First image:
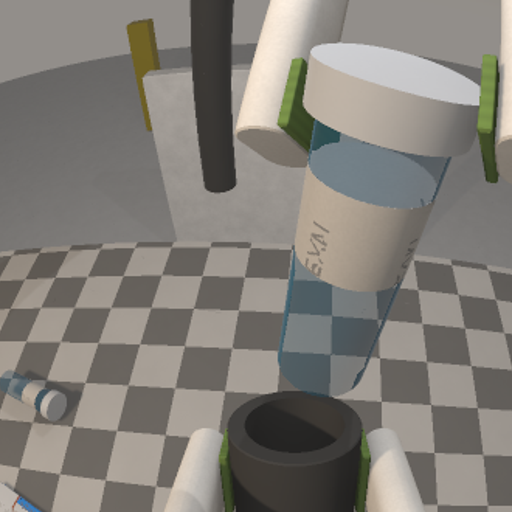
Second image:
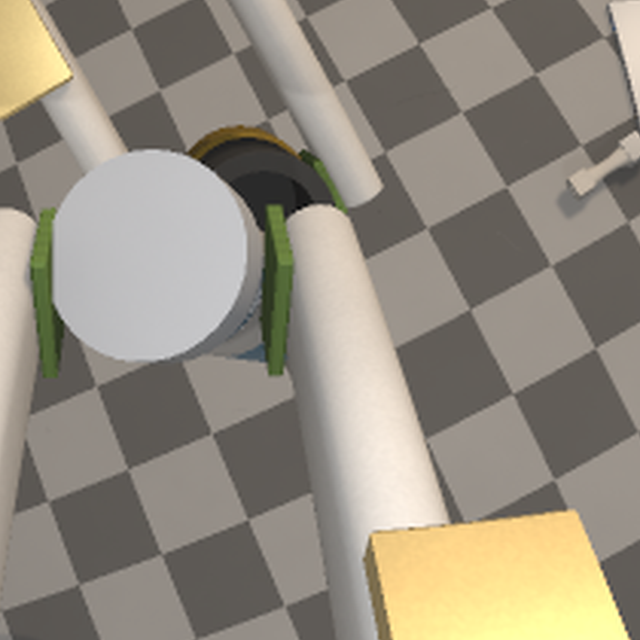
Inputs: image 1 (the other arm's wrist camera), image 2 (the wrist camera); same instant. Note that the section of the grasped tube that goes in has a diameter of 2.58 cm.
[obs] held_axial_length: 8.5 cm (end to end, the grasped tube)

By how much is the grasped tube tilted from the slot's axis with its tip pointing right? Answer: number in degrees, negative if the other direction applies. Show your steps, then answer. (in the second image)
Tip at [270, 308]
50 mm back along its center line: [210, 283]
If it were straight, that would be at [305, 384]
The difference has a component of 93.5 px left
At about 5.54 px/mm, that's 93.5 / 5.54 = 16.9 mm
Its back end leans asin(16.9 / 50) = 20° that way, so its tip points right
Answer: +20
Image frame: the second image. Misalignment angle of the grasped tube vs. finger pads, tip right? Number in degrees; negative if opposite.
+19
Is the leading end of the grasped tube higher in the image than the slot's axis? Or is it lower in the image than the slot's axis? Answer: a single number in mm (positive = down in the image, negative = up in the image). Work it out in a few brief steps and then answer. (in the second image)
Tip at [270, 308], slot at [263, 227]
Gap along the axis ≈ 11.3 mm
Pushed straight in, it lands at [265, 295]
Its miss has a component of 68.4 px down in the image
Scale that way ≈ 3.97 px/mm
Offset = 68.4 / 3.97 = 17.2 mm
Answer: +17.2
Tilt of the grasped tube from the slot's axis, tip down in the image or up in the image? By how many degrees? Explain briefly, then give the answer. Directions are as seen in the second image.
Tip at [270, 308]
50 mm back along its center line: [210, 283]
If it were straight, that would be at [305, 384]
The difference has a component of 92.6 px up in the image
At about 5.28 px/mm, that's 92.6 / 5.28 = 17.5 mm
Its back end leans asin(17.5 / 50) = 20° that way, so its tip points down in the image
Answer: Down, 20 deg
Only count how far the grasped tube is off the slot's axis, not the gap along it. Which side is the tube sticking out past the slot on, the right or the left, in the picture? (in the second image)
right
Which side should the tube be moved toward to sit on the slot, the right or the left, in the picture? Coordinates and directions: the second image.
left
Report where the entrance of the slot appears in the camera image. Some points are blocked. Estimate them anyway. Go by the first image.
[294, 422]
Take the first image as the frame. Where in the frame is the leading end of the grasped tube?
[321, 361]
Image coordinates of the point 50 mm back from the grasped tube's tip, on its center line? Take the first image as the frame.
[360, 222]
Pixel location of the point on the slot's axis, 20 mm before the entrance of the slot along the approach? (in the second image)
[273, 244]
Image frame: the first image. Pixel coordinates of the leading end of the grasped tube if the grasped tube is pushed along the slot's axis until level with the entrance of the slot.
[320, 395]
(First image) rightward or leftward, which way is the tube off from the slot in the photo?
rightward
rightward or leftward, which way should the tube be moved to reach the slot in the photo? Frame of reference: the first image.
leftward
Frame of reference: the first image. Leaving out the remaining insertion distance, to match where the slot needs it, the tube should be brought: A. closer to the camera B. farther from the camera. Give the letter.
A
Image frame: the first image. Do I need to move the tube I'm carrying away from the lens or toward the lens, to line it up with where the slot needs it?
I need to move it toward the lens.
